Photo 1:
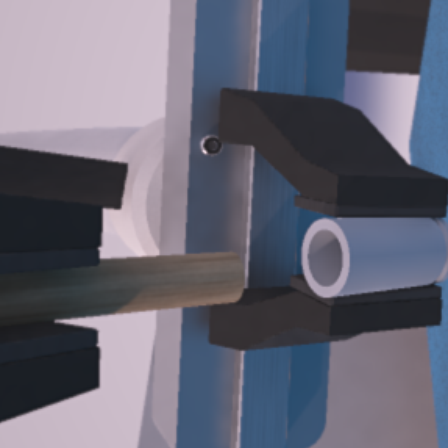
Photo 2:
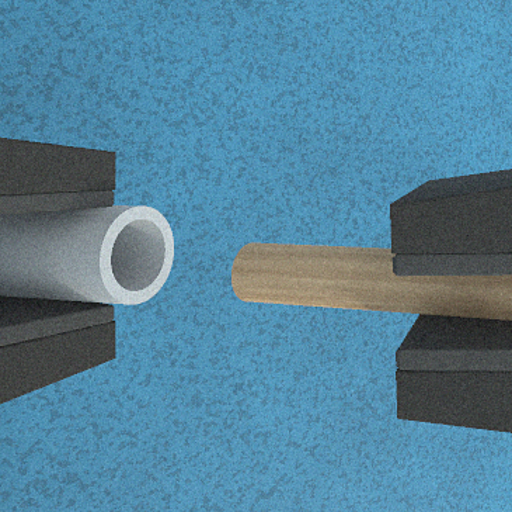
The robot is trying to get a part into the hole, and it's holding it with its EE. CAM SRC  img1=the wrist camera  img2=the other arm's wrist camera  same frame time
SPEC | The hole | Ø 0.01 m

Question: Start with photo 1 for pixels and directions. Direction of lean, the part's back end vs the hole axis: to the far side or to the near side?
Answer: Far side

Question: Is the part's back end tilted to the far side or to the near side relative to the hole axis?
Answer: Far side

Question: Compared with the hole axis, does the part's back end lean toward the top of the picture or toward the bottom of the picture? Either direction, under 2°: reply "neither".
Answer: neither

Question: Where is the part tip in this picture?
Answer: [232, 276]

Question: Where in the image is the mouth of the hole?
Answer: [324, 258]

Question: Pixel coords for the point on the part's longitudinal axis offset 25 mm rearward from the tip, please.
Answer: [50, 291]

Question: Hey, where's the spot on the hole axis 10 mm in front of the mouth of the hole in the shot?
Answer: [273, 262]

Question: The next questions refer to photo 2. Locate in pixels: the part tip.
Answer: [250, 271]

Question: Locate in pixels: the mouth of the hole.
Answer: [139, 254]

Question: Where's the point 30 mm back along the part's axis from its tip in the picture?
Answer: [459, 283]

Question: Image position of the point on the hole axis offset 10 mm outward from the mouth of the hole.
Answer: [200, 257]

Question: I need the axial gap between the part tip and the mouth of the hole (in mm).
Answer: 17.5 mm

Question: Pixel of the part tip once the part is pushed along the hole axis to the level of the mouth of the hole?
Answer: [141, 266]

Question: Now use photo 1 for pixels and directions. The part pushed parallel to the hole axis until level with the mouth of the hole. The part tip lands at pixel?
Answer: [326, 268]
